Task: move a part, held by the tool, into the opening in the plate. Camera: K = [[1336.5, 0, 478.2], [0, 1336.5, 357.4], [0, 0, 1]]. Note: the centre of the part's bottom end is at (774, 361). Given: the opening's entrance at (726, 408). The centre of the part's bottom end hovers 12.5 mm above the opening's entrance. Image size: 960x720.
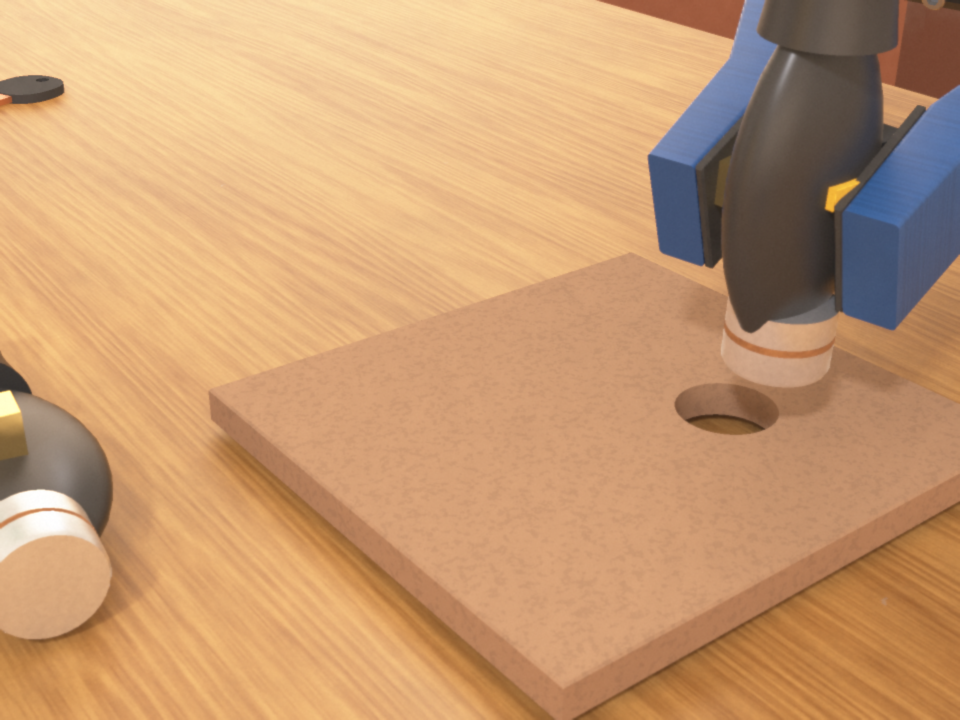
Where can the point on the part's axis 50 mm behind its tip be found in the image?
(823, 57)
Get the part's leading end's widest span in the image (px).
104 px
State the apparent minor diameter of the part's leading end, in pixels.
48 px
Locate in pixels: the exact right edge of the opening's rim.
(779, 414)
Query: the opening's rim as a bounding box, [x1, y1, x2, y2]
[674, 383, 778, 434]
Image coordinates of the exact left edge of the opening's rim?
(674, 402)
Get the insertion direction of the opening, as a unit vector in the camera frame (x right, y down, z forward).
[0.00, 0.88, 0.47]
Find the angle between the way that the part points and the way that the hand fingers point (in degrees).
70 degrees
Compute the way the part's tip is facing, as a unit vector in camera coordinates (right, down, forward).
[-0.03, 0.87, 0.49]
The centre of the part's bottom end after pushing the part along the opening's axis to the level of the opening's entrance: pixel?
(766, 427)
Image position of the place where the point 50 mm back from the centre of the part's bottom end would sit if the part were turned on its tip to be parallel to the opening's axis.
(811, 54)
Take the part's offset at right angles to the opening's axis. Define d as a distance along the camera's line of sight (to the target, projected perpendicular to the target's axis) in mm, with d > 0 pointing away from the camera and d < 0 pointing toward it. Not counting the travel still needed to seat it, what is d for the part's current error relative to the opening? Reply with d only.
-5
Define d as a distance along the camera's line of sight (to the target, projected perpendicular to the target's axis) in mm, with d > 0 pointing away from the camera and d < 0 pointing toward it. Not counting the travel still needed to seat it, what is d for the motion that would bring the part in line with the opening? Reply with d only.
5
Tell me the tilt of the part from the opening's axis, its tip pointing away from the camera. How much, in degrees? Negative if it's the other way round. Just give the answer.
1
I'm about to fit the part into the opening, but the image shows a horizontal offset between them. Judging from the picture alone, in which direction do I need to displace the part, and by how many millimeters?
Left, 7 mm.
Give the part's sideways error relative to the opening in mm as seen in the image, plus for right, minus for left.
+7 mm
